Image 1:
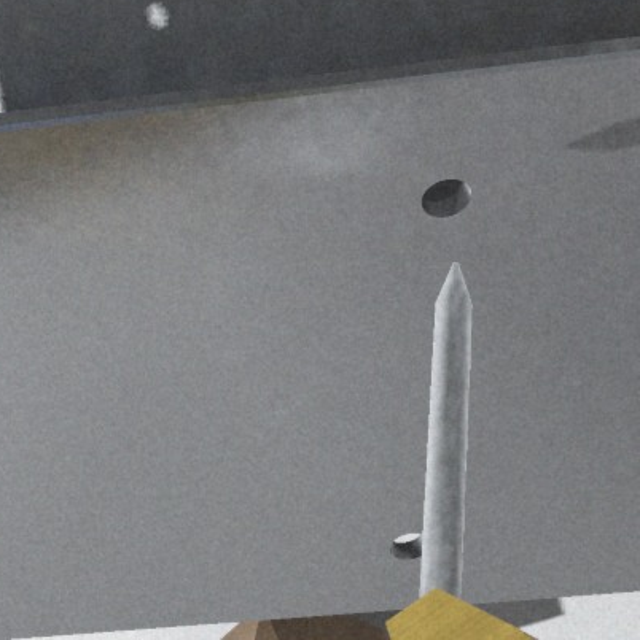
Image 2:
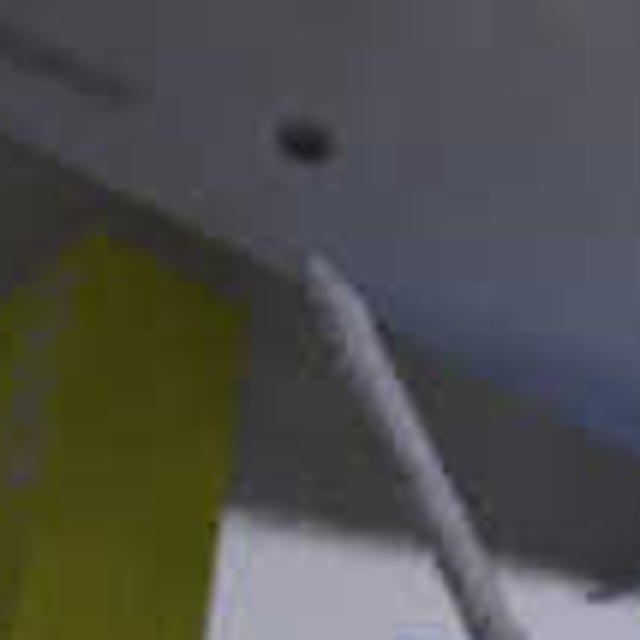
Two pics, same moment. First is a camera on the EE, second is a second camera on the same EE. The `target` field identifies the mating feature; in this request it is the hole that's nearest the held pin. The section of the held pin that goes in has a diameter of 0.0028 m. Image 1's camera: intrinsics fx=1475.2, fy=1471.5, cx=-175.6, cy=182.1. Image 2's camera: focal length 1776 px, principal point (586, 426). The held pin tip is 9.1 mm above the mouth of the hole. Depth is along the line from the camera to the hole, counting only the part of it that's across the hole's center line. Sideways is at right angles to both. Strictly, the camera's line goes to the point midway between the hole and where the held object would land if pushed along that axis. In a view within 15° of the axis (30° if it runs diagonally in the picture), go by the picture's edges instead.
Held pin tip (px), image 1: (455, 263)
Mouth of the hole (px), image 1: (446, 198)
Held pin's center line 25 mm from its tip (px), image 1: (442, 546)
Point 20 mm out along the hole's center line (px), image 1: (527, 355)
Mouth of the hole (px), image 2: (306, 141)
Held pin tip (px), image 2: (315, 260)
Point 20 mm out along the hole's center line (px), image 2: (278, 379)
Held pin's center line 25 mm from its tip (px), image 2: (459, 558)
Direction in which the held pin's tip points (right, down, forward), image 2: [-0.41, -0.74, 0.53]
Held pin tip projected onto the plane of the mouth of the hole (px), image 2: (326, 158)
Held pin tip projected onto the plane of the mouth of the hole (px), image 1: (423, 197)
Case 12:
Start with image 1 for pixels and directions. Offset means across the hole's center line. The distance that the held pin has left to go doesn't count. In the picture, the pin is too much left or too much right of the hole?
Too much left
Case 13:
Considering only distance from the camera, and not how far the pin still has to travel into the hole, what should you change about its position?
Move it farther from the camera
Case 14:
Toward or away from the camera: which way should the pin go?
Away from the camera
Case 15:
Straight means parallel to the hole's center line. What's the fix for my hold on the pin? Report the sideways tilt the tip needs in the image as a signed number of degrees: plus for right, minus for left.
-22°
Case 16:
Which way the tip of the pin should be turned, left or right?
It should be turned to the left.
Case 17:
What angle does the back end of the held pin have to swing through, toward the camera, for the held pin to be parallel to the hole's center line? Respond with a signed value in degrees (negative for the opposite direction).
+9
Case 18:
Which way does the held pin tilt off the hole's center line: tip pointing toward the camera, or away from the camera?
Toward
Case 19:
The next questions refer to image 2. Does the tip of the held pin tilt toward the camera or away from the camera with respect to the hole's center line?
Away
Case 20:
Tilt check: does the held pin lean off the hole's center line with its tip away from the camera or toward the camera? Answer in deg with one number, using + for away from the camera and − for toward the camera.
+6
